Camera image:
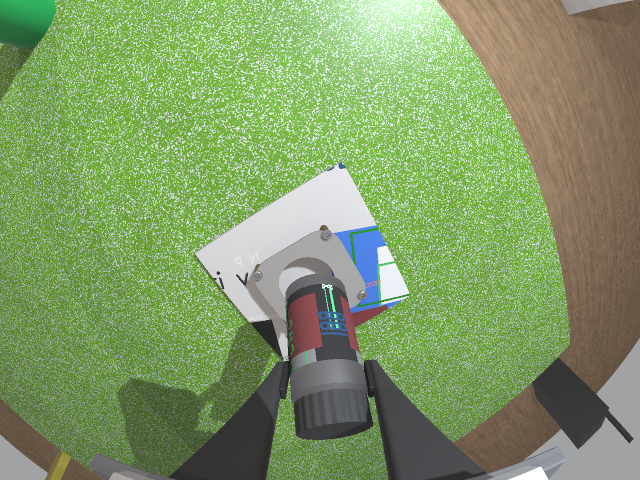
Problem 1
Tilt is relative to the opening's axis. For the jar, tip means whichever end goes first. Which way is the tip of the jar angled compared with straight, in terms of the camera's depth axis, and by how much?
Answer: Toward the camera, 20°
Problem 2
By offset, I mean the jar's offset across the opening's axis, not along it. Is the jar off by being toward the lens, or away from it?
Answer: Toward the lens, 20 mm.
